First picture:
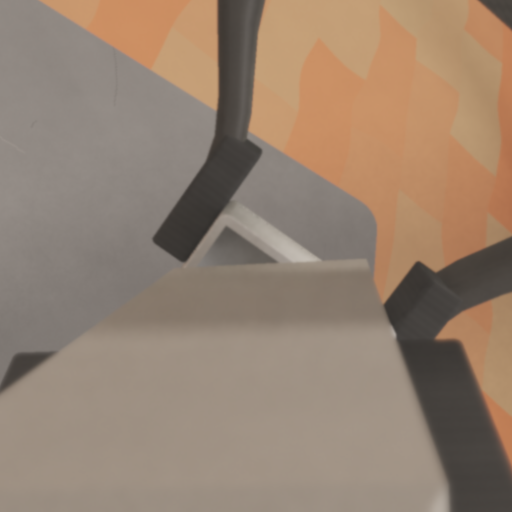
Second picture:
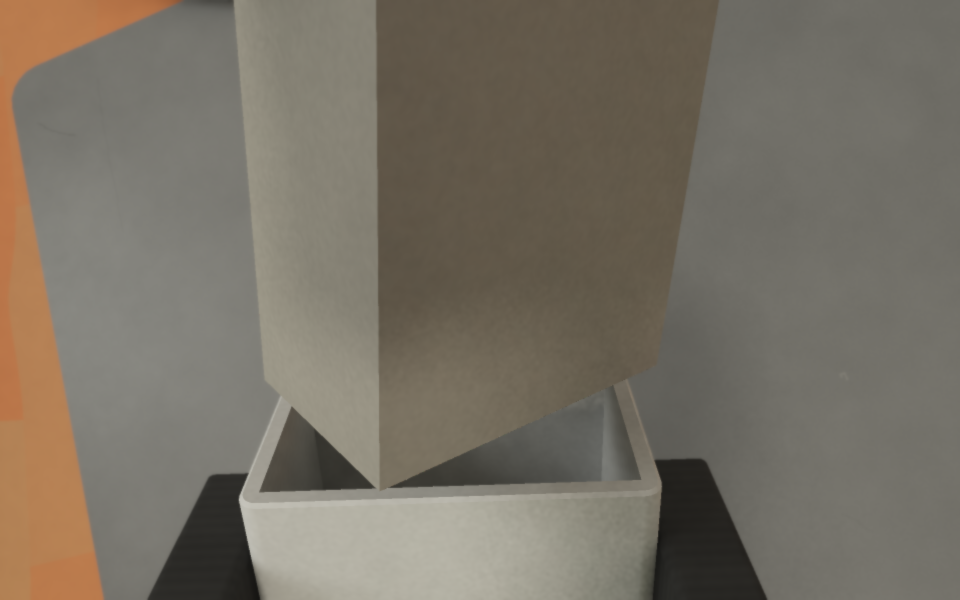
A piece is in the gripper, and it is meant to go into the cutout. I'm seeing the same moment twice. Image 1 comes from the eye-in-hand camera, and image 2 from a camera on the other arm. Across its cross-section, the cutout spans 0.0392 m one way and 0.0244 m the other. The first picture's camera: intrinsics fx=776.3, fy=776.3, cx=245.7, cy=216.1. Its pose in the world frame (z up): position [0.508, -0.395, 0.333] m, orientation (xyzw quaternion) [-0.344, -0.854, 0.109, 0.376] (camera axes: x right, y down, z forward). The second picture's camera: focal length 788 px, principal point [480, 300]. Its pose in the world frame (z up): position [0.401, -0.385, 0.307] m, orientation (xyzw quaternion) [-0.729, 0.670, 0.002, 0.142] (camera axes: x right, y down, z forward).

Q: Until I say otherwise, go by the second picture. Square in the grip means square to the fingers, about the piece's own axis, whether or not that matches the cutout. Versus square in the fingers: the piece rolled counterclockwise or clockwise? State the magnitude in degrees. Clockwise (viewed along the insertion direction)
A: Counterclockwise, 1°
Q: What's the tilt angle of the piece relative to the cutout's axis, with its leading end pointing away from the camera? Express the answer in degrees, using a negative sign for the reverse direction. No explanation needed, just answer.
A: 1
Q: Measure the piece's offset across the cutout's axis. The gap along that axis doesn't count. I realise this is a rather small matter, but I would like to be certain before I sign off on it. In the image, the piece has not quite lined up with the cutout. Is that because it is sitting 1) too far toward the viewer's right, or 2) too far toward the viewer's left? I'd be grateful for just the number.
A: 1
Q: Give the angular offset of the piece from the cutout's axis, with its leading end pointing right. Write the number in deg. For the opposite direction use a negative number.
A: -5
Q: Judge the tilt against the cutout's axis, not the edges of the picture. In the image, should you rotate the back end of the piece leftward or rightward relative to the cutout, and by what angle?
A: Leftward, 5°
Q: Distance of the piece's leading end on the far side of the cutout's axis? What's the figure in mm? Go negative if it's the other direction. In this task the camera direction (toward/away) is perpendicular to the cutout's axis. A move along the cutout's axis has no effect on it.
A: -4
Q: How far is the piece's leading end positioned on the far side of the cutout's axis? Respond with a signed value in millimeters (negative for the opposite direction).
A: -4
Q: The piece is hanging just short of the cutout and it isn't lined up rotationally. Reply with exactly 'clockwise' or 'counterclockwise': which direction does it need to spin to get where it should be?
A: clockwise
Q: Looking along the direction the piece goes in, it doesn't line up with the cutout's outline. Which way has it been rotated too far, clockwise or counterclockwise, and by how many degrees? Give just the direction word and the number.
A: counterclockwise 39
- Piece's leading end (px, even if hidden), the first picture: [272, 318]
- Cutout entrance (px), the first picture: [270, 329]
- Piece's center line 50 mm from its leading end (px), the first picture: [244, 399]
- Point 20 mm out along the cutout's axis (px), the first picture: [270, 360]
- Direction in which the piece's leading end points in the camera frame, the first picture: [0.11, -0.08, 0.99]
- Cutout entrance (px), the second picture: [452, 418]
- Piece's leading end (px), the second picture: [467, 381]
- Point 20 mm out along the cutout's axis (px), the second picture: [443, 260]
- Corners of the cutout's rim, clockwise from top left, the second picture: [305, 370], [605, 360], [641, 479], [258, 492]
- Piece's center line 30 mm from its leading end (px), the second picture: [482, 102]
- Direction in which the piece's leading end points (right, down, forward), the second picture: [-0.05, 0.90, 0.44]
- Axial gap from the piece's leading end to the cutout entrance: 7 mm
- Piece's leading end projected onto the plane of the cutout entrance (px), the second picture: [470, 436]
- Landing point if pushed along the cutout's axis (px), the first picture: [273, 309]
